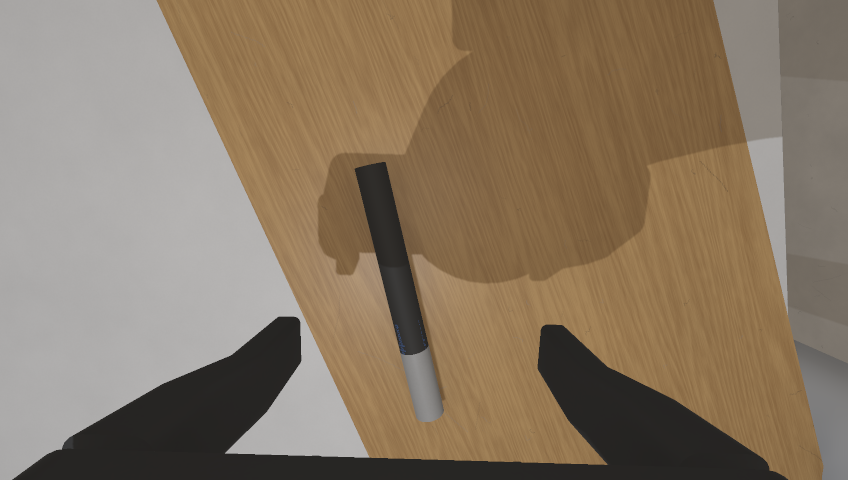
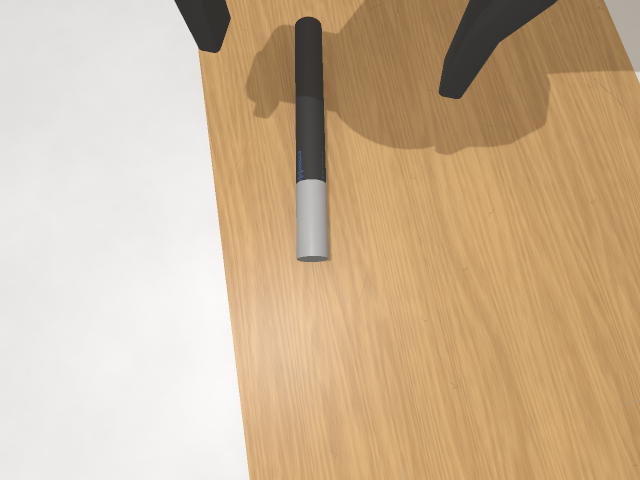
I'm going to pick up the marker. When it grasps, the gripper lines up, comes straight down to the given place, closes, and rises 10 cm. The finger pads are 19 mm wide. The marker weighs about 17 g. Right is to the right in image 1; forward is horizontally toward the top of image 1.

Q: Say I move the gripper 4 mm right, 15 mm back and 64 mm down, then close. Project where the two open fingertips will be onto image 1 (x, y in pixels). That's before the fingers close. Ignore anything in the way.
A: (349, 316) and (510, 321)

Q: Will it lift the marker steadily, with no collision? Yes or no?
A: Yes
